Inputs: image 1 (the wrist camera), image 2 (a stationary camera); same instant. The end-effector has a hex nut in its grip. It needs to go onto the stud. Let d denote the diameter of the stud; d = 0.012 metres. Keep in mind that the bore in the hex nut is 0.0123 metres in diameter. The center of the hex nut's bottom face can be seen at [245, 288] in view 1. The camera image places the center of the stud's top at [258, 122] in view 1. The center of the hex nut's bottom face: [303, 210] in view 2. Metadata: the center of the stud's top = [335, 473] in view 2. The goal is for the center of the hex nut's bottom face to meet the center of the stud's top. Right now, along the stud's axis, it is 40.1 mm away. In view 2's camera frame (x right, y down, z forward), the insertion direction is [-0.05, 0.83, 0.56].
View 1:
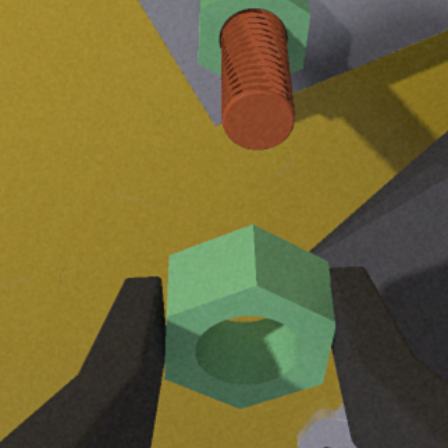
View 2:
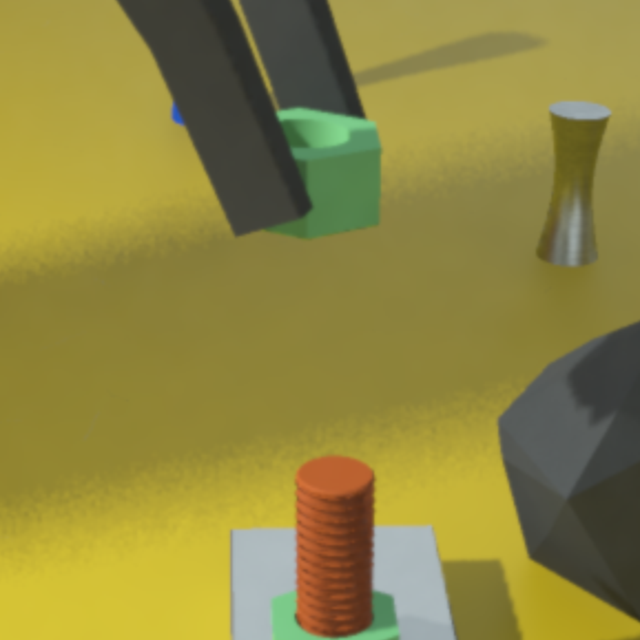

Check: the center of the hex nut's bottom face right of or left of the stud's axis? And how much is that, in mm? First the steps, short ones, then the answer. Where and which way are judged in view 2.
Leading end at [303, 210], stud at [335, 473]
Gap along the axis ≈ 40.1 mm
Pushed straight on, it lands at [304, 478]
Its miss has a component of 30.8 px left
Scale that way ≈ 6.88 px/mm
Offset = 30.8 / 6.88 = 4.5 mm
Final answer: Left, 4.5 mm
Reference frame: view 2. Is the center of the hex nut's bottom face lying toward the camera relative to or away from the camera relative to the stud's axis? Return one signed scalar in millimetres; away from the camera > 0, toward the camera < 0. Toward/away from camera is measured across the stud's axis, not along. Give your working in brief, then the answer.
View 2: leading end at [303, 210], stud at [335, 473]
View 1: leading end at [245, 288], stud at [258, 122]
Let g be the gap along the axis, d the offset away from view 2's camera, and s the offset to the right in view 2
s ≈ -4.5 mm
In view 2 it looks 34.4 mm out along the axis: 0.88 g + 0.48 d + 0.01 s = 34.4
In view 1 it looks -3.0 mm across the axis (right is positive): 0.95 d + 0.32 s = -3.0
Solving: g = 40.0 mm, d = -1.6 mm
Final answer: -1.6
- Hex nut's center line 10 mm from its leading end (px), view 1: [247, 350]
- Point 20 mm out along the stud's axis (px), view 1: [264, 204]
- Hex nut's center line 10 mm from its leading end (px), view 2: [303, 134]
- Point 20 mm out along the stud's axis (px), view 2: [336, 347]
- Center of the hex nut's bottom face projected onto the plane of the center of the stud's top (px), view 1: [238, 104]
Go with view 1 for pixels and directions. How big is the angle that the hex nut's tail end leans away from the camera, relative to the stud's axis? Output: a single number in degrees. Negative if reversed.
0
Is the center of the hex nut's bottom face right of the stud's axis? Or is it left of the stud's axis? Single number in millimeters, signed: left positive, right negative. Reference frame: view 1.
3.1
